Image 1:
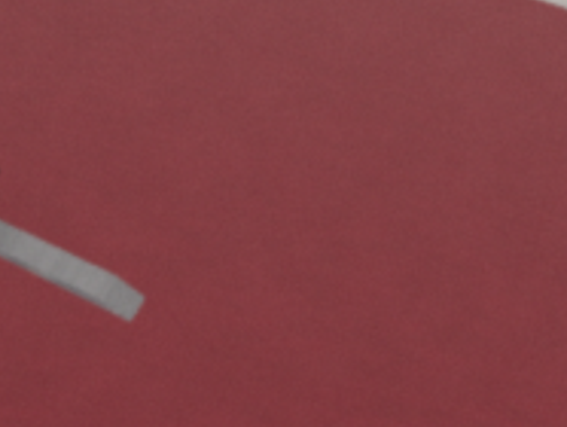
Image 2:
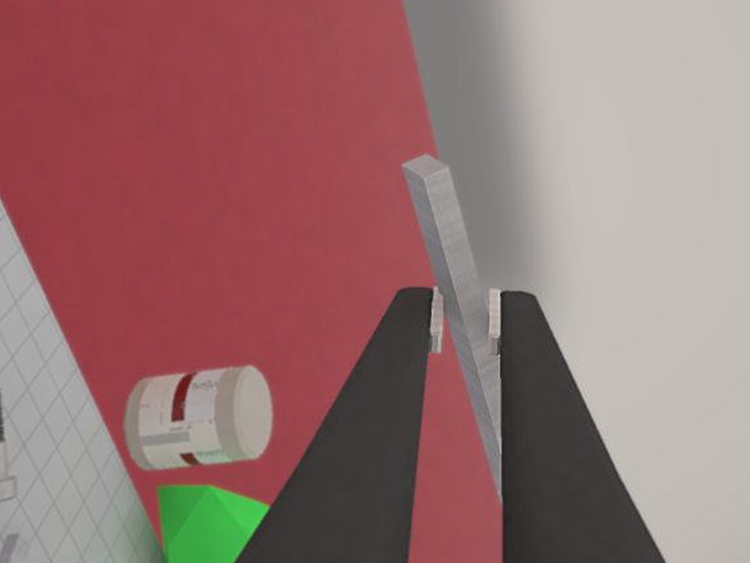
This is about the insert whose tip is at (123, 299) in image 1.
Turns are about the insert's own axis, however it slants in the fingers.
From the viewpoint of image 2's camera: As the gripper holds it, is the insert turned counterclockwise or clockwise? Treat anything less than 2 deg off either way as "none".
Counterclockwise

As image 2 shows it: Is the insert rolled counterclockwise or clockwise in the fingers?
Counterclockwise

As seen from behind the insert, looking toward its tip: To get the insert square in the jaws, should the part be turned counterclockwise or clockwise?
Clockwise
